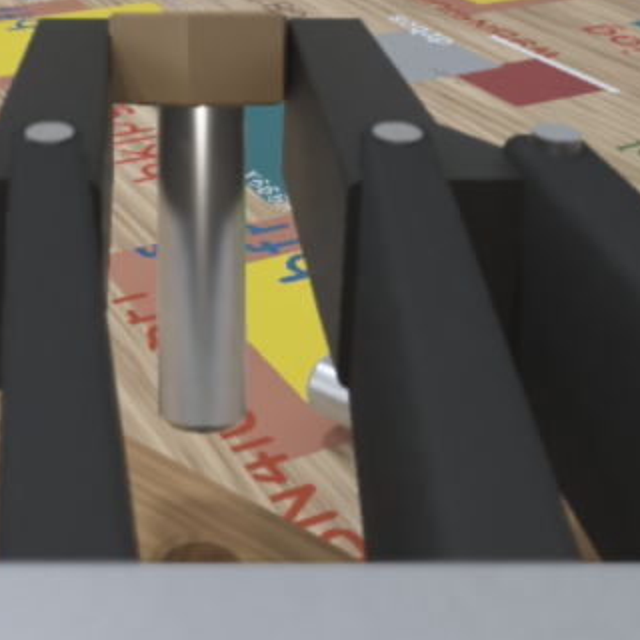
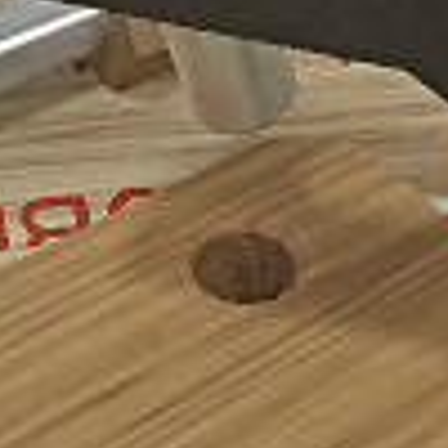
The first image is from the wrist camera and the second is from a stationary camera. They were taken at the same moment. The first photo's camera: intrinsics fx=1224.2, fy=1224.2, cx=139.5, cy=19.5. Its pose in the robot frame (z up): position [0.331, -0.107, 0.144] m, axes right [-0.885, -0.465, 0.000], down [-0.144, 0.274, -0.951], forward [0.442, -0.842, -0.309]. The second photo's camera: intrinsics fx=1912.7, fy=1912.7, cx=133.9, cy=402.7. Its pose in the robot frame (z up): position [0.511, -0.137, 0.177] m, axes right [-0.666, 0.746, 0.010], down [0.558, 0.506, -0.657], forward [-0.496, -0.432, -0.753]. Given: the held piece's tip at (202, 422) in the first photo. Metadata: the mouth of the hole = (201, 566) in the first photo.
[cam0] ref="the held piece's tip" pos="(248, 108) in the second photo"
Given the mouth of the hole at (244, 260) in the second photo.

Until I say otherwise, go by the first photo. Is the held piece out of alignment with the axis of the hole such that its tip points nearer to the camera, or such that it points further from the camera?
Nearer

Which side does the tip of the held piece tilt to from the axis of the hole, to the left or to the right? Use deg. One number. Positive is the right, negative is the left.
1.3
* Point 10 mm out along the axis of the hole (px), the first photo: (203, 505)
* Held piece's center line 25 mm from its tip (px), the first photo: (201, 228)
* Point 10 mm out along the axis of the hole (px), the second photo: (249, 195)
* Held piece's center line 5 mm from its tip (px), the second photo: (235, 70)
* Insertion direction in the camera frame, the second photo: [-0.01, 0.66, 0.75]
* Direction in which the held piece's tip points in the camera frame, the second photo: [0.30, 0.68, 0.67]
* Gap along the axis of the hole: 22.3 mm
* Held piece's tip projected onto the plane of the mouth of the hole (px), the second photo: (237, 260)
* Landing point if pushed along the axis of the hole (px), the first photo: (199, 563)
